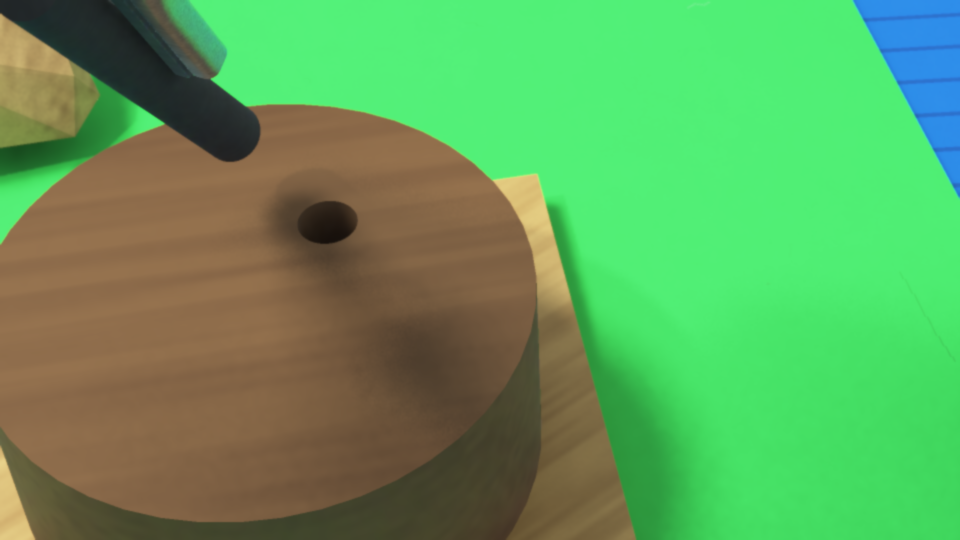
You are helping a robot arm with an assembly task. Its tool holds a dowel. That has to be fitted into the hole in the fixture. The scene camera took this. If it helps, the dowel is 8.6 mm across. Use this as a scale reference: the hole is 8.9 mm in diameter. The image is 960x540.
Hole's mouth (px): [327, 222]
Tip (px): [232, 133]
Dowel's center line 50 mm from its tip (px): [82, 26]
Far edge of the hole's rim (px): [323, 201]
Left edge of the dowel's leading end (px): [204, 140]
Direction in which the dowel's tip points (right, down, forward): [0.23, 0.19, 0.95]
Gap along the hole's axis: 0.0141 m
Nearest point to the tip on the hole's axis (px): [317, 152]
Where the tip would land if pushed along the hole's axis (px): [245, 202]

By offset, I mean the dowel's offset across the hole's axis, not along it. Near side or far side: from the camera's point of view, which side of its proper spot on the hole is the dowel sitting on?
Far side

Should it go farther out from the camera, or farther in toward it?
Farther in toward the camera, 6.8 mm.

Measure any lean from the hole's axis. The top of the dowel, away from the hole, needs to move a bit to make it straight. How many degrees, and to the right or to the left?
16.8° to the right

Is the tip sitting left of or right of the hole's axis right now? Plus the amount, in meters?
Left, 0.0115 m

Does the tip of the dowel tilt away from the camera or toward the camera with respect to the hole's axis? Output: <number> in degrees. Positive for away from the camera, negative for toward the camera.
29.6

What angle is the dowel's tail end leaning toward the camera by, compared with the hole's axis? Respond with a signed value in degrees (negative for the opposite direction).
29.6
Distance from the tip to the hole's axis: 0.0134 m
